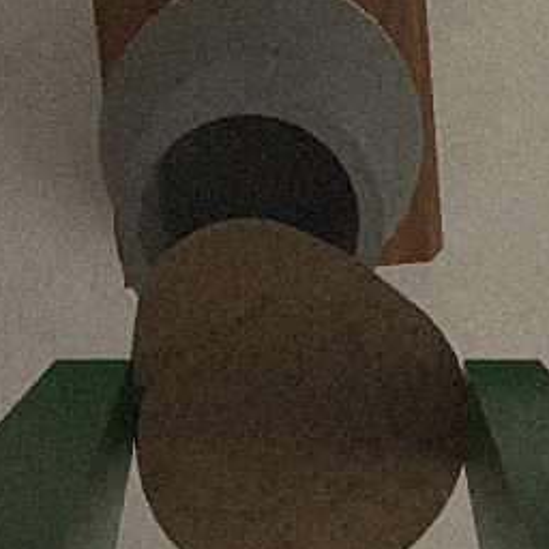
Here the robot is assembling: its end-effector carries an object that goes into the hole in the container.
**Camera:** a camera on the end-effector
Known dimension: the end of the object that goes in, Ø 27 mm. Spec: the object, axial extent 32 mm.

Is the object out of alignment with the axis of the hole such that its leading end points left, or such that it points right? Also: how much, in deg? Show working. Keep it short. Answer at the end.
Leading end at [243, 323]
30 mm back along its center line: [303, 428]
If it were straight, that would be at [230, 430]
The difference has a component of 72.6 px right
At about 11.79 px/mm, that's 72.6 / 11.79 = 6.2 mm
Its back end leans asin(6.2 / 30) = 12° that way, so its leading end points left
Answer: left, 12 degrees
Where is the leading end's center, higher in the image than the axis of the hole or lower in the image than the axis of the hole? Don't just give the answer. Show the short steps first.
Leading end at [243, 323], hole at [248, 223]
Gap along the axis ≈ 26.3 mm
Pushed straight in, it lands at [251, 259]
Its miss has a component of 35.4 px toward the bottom of the picture
Scale that way ≈ 7.9 px/mm
Offset = 35.4 / 7.9 = 4.5 mm
Answer: lower
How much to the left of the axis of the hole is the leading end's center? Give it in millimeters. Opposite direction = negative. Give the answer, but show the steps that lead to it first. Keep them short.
Leading end at [243, 323], hole at [248, 223]
Gap along the axis ≈ 26.3 mm
Pushed straight in, it lands at [251, 259]
Its miss has a component of 2.3 px right
Scale that way ≈ 8.13 px/mm
Offset = 2.3 / 8.13 = 0.3 mm
Answer: -0.3
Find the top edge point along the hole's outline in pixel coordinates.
[248, 114]
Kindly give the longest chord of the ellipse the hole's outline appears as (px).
221 px
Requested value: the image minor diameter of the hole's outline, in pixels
214 px
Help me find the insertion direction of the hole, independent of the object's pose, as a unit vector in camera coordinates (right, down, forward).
[0.00, -0.17, 0.98]
